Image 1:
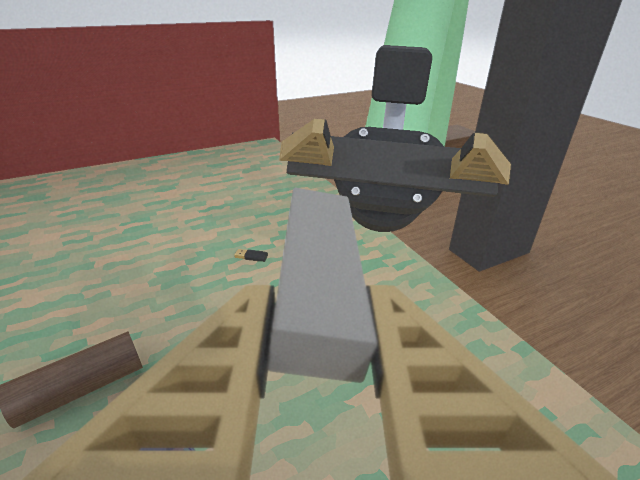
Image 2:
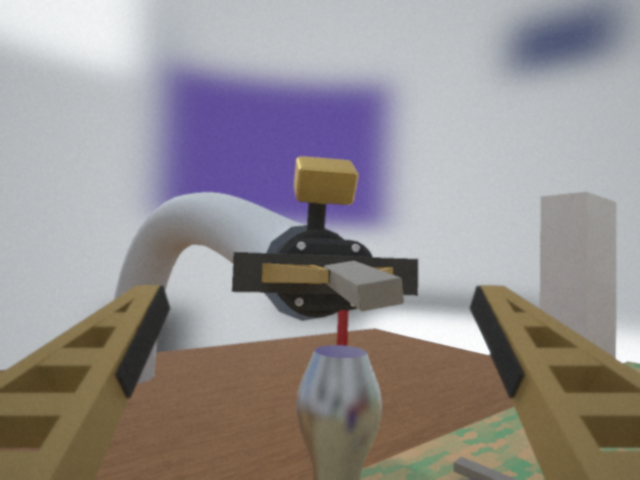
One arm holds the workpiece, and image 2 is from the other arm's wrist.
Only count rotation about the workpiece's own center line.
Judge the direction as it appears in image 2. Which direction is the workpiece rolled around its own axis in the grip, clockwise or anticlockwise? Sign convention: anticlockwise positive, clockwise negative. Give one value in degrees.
10.9

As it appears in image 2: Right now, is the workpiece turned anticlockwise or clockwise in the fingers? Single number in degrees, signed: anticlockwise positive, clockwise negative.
10.9
